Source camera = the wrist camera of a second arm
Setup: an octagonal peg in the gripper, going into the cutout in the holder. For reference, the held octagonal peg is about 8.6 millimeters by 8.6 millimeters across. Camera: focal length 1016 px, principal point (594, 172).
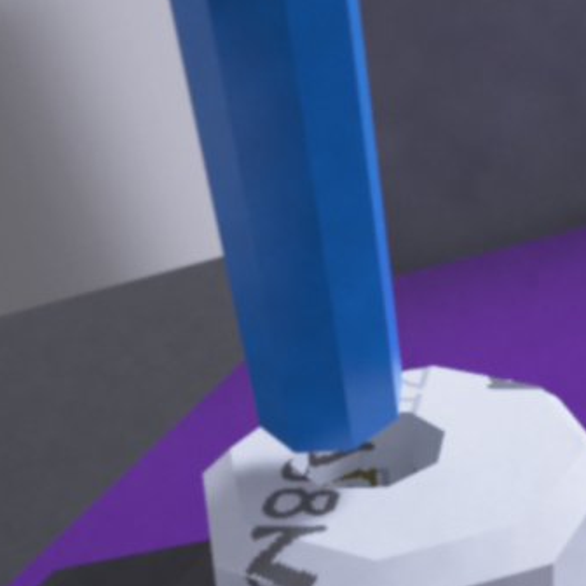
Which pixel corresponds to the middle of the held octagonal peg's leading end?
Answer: (334, 409)
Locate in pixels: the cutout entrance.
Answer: (370, 447)
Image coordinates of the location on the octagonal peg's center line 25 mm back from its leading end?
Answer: (275, 51)
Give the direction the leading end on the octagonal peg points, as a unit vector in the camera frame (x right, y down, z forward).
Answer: [0.00, 0.87, 0.49]
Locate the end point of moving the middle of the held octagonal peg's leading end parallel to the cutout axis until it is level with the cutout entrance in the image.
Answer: (339, 474)
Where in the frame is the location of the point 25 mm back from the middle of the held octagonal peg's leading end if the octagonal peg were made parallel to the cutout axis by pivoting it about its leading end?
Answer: (304, 22)
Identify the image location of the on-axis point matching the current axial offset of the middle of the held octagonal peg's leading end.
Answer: (365, 384)
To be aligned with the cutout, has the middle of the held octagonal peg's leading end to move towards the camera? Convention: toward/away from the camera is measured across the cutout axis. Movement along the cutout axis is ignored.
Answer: no
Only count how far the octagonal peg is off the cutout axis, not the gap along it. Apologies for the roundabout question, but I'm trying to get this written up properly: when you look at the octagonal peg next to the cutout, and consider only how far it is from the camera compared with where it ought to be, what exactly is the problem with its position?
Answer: It's too close to the camera
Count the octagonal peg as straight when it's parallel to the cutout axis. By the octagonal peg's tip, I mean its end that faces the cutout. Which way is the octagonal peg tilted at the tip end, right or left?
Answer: Right
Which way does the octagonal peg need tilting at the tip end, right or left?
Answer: Left
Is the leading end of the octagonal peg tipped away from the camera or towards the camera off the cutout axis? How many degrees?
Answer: away, 13°
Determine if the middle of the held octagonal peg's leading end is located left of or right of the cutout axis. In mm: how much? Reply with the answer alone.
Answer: left, 2.2 mm
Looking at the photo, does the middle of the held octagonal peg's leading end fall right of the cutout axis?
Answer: no
